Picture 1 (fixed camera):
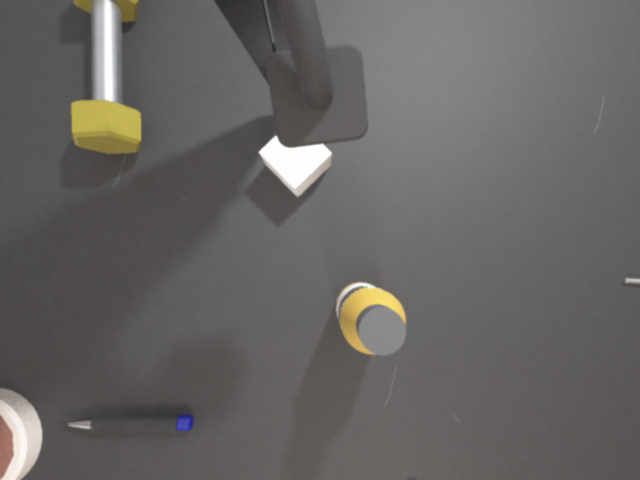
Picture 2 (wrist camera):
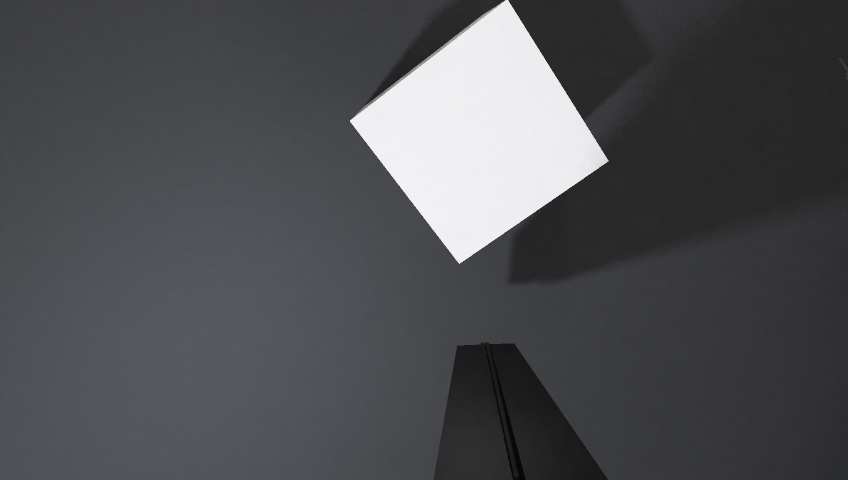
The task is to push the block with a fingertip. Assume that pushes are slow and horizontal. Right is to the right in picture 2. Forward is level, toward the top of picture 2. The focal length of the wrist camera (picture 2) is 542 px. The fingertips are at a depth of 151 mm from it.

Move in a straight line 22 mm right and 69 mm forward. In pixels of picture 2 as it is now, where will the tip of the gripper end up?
(584, 106)

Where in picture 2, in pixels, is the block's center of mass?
(472, 131)

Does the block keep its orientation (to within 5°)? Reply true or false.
false

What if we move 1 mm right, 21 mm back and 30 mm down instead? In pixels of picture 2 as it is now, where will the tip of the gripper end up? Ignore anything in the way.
(473, 369)
